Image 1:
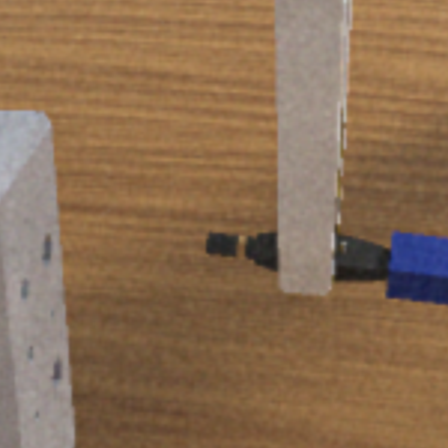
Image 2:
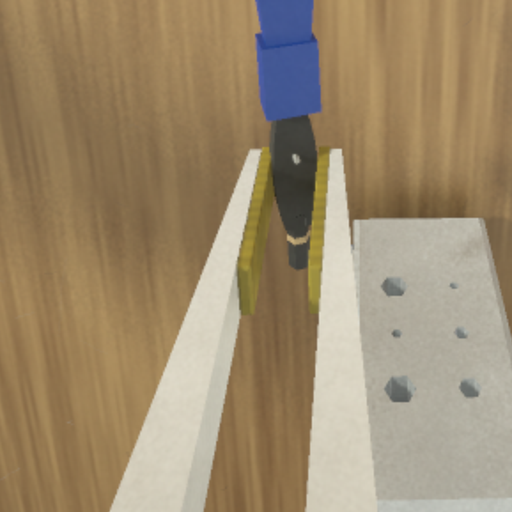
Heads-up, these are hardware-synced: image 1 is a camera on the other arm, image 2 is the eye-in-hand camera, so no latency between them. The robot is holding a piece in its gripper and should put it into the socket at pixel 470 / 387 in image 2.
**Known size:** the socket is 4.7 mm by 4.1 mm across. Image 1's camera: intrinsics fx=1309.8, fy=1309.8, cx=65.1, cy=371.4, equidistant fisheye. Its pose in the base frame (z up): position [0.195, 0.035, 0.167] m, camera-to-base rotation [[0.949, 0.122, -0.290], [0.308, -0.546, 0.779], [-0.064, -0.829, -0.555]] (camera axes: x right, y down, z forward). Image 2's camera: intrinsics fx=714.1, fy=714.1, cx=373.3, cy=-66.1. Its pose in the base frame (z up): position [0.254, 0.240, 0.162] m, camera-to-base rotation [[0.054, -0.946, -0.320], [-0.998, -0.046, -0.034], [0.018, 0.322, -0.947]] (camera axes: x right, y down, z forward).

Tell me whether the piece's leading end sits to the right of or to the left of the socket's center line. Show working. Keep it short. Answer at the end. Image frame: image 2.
Tip at (300, 262), socket at (470, 387)
Gap along the axis ≈ 25.3 mm
Pushed straight in, it lands at (304, 359)
Its miss has a component of 166.4 px left
Scale that way ≈ 4.87 px/mm
Offset = 166.4 / 4.87 = 34.2 mm
Answer: Left
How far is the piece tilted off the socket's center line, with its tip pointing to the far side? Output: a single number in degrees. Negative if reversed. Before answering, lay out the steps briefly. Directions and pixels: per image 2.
If it were straight, the piece would be seen about 47° from end-on
It's seen about 50° from end-on
Its back end leans 50 - 47 = 3° to the far side, so its tip points to the near side
Answer: -3
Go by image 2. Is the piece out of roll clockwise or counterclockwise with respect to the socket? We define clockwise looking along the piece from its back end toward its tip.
Counterclockwise
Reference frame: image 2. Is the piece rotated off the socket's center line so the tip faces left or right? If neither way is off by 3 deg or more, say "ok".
ok
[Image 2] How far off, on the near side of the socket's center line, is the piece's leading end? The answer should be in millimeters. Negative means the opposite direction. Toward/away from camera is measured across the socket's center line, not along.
-5.7
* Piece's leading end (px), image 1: (207, 243)
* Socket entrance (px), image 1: (24, 290)
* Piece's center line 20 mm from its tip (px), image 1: (312, 255)
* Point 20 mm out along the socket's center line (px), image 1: (140, 299)
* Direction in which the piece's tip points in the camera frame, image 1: [-0.97, -0.12, 0.20]
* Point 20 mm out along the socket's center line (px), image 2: (474, 310)
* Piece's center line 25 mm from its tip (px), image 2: (293, 152)
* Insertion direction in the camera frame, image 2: [0.00, 0.95, 0.32]
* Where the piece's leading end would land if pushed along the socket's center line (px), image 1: (77, 233)
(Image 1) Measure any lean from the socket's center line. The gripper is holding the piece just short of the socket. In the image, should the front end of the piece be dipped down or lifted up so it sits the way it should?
down
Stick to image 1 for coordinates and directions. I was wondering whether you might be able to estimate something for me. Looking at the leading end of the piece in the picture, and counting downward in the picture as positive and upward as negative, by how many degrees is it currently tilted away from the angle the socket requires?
-2°
